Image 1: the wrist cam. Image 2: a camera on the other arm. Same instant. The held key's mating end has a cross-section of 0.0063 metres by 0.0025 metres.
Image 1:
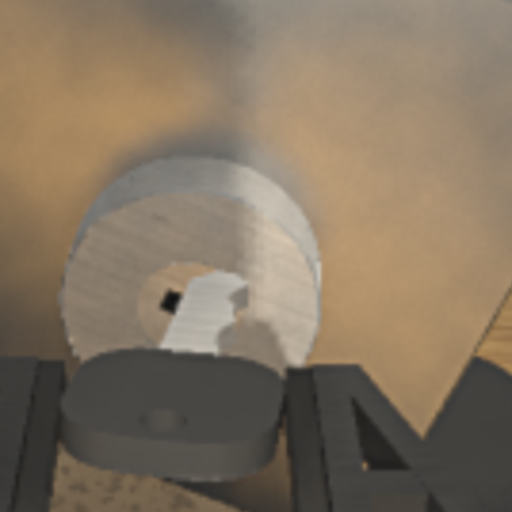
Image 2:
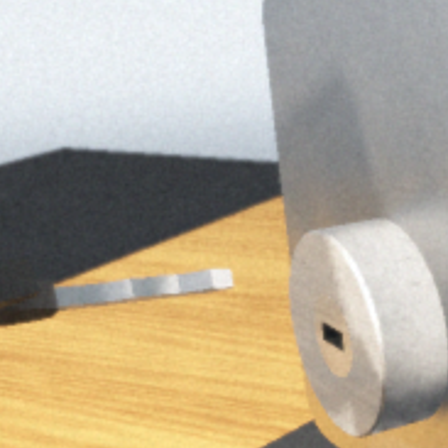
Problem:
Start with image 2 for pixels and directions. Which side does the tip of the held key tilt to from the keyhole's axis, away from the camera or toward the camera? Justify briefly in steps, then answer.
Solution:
Tip at (230, 278)
20 mm back along its center line: (77, 296)
If it were straight, that would be at (82, 308)
The difference has a component of 3.4 px away from the camera
At about 1.73 px/mm, that's 3.4 / 1.73 = 2.0 mm
Its tail end leans asin(2.0 / 20) = 6° that way, so its tip points toward the camera
Final answer: Toward
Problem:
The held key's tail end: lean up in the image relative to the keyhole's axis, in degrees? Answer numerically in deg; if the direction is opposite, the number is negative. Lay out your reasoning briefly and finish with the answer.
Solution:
Tip at (230, 278)
20 mm back along its center line: (77, 296)
If it were straight, that would be at (82, 308)
The difference has a component of 12.6 px up in the image
At about 7.93 px/mm, that's 12.6 / 7.93 = 1.6 mm
Its tail end leans asin(1.6 / 20) = 5° that way, so its tip points down in the image
Final answer: 5
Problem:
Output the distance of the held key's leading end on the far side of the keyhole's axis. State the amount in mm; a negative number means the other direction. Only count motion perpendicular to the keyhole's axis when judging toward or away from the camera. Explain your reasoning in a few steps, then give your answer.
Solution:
Image 2: tip at (230, 278), keyhole at (333, 336)
Image 1: tip at (224, 282), keyhole at (189, 309)
Let g be the gap along the axis, d the offset away from image 2's camera, and s the offset downward in image 2
s ≈ -10.9 mm
In image 2 it looks 11.6 mm out along the axis: 0.92 g + 0.38 d + 0.01 s = 11.6
In image 1 it looks 3.2 mm across the axis (right is positive): -1.0 d + 0.05 s = 3.2
Solving: g = 14.3 mm, d = -3.7 mm
Final answer: -3.7
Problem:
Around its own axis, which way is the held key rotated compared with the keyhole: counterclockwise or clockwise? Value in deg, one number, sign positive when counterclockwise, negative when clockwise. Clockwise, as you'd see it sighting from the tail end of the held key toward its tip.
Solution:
22
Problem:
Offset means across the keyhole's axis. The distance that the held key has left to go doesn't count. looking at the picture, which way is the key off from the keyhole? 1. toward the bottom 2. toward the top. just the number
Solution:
2
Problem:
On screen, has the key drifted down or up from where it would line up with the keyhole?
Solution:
Up
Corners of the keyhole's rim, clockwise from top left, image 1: (167, 287), (221, 310), (211, 330), (157, 308)
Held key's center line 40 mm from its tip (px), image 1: (157, 452)
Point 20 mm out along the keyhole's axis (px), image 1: (177, 393)
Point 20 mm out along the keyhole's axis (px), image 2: (201, 366)
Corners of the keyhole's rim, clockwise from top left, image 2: (321, 320), (342, 332), (344, 352), (323, 339)
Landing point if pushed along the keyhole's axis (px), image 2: (325, 259)
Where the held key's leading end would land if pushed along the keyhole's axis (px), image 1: (230, 229)
